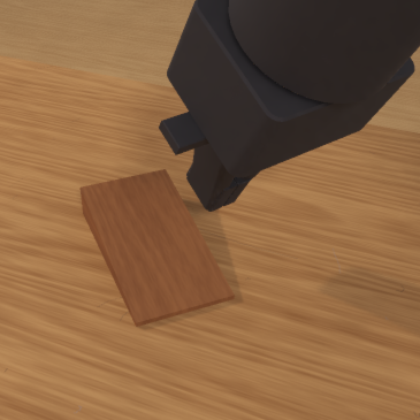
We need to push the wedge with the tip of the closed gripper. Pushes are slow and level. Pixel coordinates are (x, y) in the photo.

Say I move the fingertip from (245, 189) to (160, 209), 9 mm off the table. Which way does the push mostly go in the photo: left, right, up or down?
left

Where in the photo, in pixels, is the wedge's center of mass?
(144, 230)

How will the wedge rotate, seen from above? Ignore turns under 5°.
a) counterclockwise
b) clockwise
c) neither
a
